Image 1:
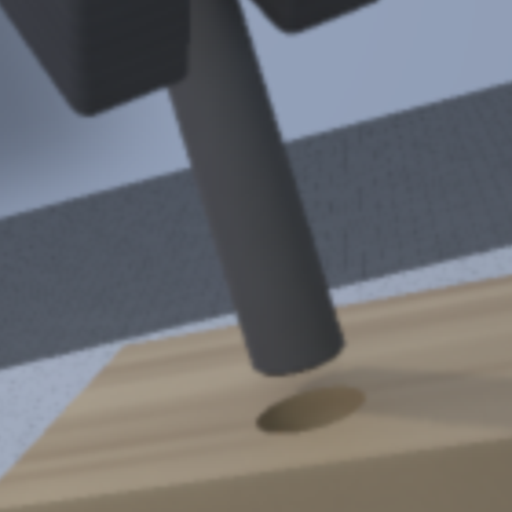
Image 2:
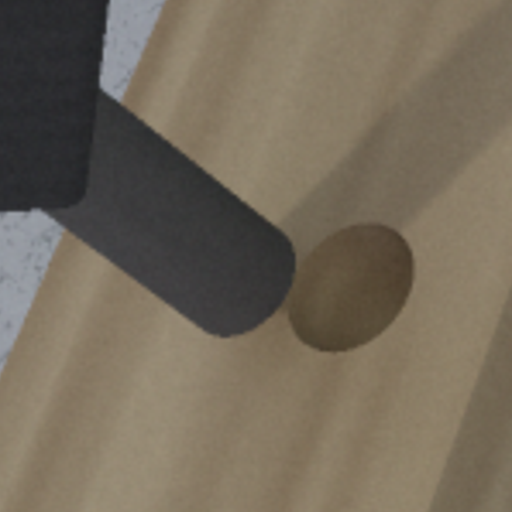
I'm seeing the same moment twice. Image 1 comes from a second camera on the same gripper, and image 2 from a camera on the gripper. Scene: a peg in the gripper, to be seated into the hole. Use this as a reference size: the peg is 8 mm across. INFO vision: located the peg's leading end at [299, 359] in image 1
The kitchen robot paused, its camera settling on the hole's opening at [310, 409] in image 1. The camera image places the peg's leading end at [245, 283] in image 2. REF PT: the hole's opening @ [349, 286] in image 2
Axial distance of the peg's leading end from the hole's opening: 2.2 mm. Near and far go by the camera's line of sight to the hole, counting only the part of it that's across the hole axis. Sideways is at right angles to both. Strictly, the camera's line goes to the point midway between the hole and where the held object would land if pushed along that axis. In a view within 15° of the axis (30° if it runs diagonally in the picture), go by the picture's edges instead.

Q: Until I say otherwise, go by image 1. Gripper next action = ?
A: Move the peg 6.1 mm to the near side. Then guide it straight in.

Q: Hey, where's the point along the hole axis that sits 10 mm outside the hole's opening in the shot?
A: [272, 287]

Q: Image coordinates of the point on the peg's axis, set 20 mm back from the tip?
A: [228, 127]

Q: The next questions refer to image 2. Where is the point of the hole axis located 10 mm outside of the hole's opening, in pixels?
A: [250, 208]

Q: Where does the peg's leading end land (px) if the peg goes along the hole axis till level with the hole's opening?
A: [266, 299]

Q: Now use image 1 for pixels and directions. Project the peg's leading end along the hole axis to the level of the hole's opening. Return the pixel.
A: [307, 384]
